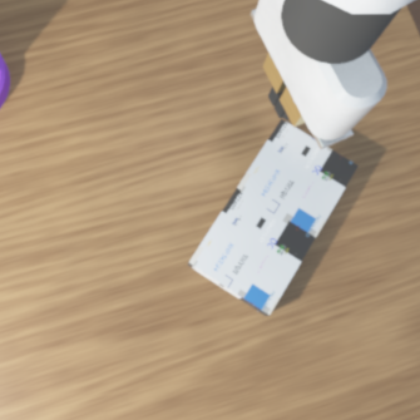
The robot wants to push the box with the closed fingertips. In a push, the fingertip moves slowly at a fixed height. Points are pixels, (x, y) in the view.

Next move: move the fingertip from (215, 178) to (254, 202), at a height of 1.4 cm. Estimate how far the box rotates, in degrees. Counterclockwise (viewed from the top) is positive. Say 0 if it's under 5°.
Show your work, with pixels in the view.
In the view, it goes mostly right.
The center of mass is at (273, 215).
The push's line passes through the center of mass.
Pushing right, through the center of mass, slides it with almost no turn.
Answer: 0
